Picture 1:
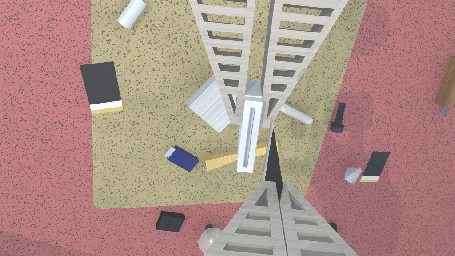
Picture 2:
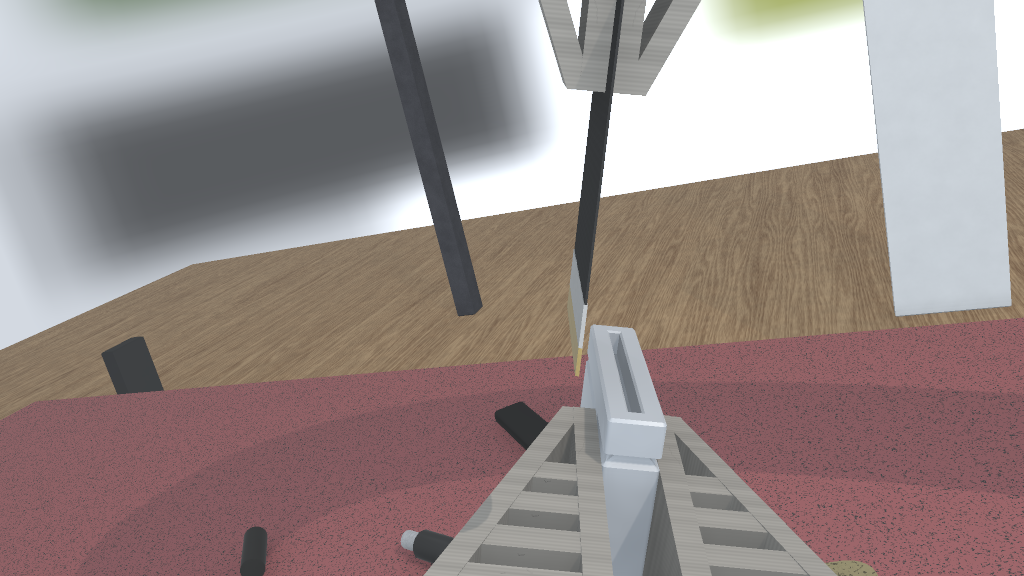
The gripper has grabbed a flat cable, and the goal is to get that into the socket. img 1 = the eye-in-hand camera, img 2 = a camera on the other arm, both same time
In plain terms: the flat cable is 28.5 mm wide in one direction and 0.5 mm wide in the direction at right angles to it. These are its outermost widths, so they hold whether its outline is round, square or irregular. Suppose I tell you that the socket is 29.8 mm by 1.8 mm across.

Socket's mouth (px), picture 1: [249, 139]
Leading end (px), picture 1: [267, 147]
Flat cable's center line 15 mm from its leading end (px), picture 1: [269, 166]
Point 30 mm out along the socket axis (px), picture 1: [249, 177]
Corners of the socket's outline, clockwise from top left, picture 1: [251, 107], [255, 108], [247, 167], [243, 167]
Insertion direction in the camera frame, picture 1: [0.05, -0.44, 0.90]
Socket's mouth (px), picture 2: [623, 366]
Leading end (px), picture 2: [572, 337]
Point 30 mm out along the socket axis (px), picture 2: [652, 166]
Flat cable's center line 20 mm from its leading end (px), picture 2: [587, 206]
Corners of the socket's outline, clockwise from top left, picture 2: [608, 331], [619, 332], [642, 412], [628, 410]
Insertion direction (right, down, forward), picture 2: [-0.09, 0.95, 0.30]
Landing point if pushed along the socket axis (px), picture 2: [569, 357]
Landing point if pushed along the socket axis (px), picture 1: [266, 144]
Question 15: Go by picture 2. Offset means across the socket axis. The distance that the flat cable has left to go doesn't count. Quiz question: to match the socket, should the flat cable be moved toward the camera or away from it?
Toward it
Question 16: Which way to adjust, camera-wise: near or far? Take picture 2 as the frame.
Near.
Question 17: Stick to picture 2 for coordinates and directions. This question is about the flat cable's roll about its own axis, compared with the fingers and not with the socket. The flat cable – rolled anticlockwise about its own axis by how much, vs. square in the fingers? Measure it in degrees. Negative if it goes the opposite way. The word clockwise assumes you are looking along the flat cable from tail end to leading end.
0.1
